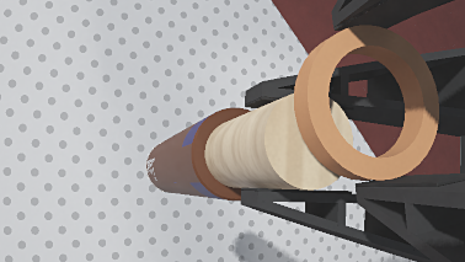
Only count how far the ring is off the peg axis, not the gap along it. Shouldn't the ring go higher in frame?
No
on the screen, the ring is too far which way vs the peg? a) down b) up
b
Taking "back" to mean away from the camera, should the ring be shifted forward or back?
forward
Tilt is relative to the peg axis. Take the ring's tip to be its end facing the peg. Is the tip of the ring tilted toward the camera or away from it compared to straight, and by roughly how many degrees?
Away from the camera, 1.8°
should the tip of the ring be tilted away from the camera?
no
